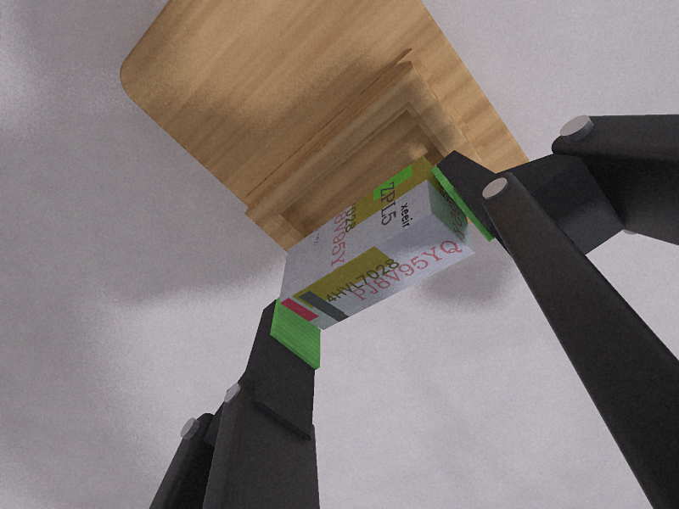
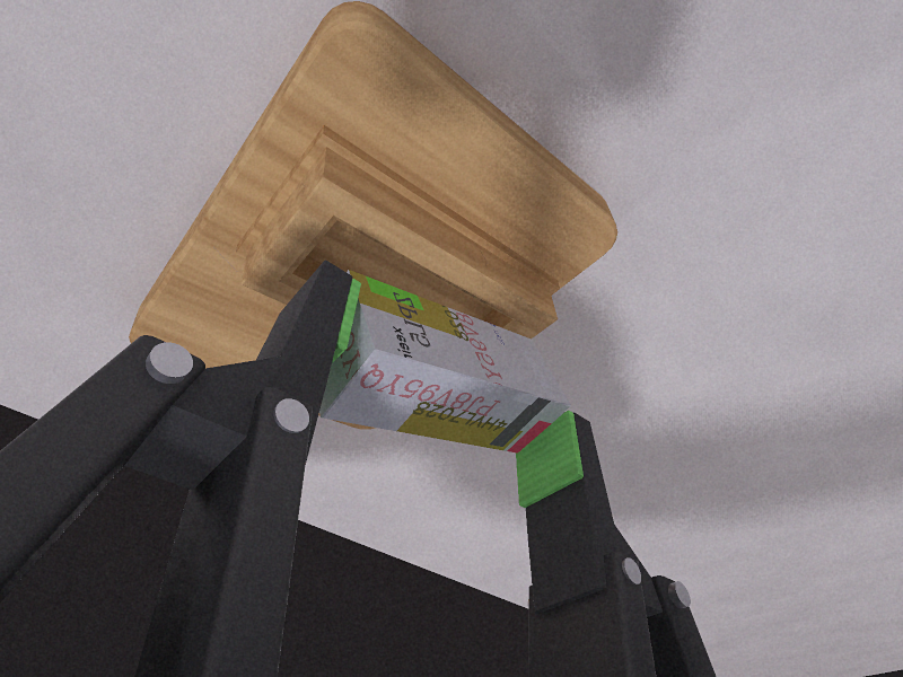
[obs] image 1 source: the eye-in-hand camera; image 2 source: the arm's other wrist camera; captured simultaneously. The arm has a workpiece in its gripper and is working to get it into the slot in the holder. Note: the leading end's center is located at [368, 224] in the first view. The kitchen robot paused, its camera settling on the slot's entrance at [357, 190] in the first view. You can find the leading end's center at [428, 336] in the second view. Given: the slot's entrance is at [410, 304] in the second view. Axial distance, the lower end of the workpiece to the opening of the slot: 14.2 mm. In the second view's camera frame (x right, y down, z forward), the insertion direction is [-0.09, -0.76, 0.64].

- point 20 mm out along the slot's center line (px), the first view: [355, 221]
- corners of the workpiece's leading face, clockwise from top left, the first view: [288, 249], [423, 155], [461, 195], [327, 276]
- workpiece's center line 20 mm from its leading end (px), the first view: [368, 277]
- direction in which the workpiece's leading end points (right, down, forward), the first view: [0.04, -0.74, 0.67]
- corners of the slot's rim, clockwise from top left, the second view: [336, 226], [514, 325], [465, 362], [291, 279]
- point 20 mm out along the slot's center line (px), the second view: [414, 370]
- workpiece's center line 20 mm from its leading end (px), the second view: [458, 406]
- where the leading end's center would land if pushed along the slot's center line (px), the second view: [424, 290]
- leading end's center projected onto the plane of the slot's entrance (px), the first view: [369, 202]
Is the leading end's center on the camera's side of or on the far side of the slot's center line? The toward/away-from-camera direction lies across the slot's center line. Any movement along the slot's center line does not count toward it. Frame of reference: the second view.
camera's side
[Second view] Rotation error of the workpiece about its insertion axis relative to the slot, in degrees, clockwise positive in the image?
-2
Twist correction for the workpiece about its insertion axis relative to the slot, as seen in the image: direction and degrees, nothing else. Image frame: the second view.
clockwise 2°
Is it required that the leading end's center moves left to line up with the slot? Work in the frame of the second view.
yes
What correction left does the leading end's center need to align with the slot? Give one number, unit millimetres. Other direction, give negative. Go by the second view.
3.6
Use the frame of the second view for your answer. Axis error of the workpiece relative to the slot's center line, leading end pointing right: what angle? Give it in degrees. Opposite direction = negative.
-14
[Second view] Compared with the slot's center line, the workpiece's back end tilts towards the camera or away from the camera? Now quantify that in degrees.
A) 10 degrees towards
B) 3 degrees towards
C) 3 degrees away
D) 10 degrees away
B
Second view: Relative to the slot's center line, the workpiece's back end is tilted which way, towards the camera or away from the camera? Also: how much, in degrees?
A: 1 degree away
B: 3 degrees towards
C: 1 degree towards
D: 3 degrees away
B
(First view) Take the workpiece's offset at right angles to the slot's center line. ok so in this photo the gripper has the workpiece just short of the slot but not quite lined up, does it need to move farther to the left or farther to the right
farther to the left
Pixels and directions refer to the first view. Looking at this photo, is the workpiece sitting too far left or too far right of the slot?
It's sitting too far right.
